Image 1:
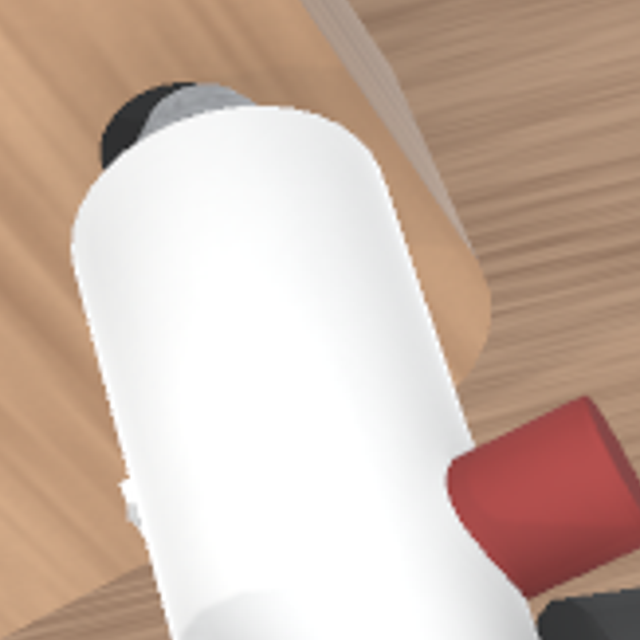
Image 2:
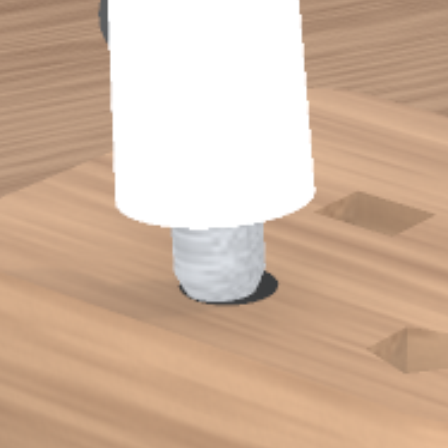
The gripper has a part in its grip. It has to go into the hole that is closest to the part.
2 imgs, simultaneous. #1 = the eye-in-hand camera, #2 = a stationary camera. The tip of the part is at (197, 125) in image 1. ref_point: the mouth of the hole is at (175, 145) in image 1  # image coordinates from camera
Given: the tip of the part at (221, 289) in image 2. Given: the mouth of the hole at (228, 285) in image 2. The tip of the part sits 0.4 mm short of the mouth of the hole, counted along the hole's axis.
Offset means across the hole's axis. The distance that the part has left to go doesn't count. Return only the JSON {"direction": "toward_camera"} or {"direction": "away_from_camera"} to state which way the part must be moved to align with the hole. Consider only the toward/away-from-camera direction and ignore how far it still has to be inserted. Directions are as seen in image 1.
{"direction": "away_from_camera"}

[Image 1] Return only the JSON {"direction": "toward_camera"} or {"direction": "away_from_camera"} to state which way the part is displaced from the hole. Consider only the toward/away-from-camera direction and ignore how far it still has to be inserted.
{"direction": "toward_camera"}

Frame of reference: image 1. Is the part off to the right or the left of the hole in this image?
The right

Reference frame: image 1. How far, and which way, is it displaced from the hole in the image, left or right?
1.7 mm right

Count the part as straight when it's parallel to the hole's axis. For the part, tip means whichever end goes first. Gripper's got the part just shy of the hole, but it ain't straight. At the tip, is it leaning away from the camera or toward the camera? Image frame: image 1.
Toward
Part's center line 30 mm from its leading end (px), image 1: (315, 517)
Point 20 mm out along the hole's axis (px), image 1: (238, 368)
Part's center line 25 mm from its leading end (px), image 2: (205, 28)
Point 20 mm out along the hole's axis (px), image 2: (226, 83)
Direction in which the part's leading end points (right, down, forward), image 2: [0.03, 0.94, 0.33]
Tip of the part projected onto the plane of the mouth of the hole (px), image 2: (221, 293)
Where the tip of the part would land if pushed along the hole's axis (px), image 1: (196, 121)
